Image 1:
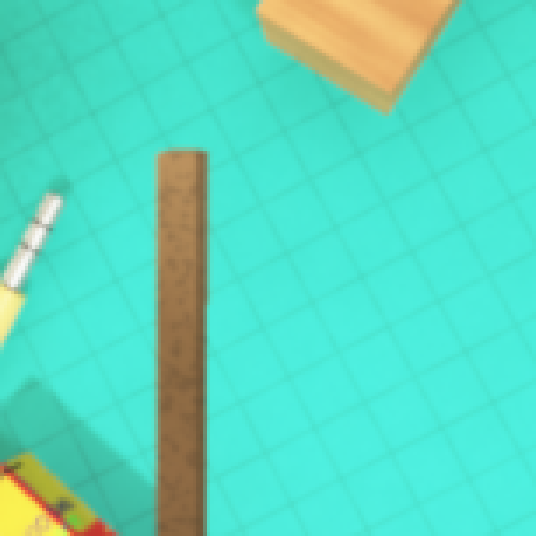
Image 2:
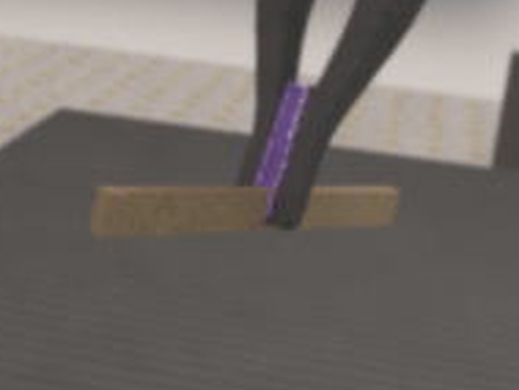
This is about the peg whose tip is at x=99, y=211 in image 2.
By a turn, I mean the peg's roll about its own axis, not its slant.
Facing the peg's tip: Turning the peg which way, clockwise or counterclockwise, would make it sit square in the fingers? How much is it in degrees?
Counterclockwise, 8°

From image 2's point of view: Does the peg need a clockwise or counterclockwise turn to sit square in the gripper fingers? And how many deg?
Counterclockwise, 8°
